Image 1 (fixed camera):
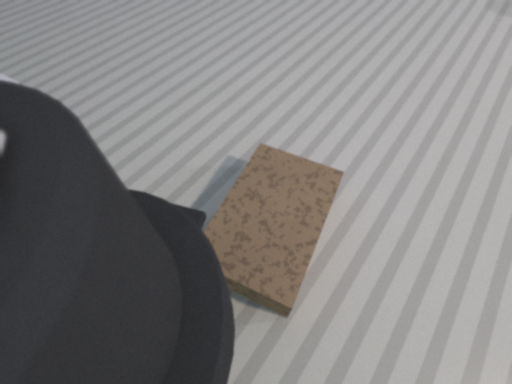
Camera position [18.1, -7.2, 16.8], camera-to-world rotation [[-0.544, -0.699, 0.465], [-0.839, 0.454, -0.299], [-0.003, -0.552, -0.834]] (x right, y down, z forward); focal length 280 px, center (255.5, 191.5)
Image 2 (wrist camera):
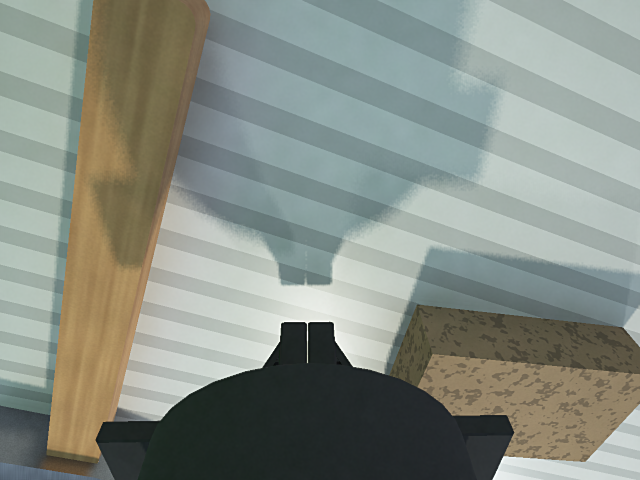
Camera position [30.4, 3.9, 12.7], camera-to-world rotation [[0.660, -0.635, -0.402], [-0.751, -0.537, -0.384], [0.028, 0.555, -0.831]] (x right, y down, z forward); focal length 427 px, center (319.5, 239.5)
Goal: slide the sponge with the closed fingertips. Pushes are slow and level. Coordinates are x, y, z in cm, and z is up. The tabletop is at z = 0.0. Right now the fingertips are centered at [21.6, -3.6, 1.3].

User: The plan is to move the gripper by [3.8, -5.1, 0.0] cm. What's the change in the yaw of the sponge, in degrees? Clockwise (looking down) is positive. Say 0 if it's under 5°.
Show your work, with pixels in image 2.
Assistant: The push goes from [307, 329] to [472, 335].
In image 2, it goes mostly right.
The center of mass is at [506, 387].
The push's line passes above the center of mass.
Pushing right, above the center of mass, turns it clockwise.
Answer: 20

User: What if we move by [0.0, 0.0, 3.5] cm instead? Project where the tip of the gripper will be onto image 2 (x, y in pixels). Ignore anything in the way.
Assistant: [307, 413]
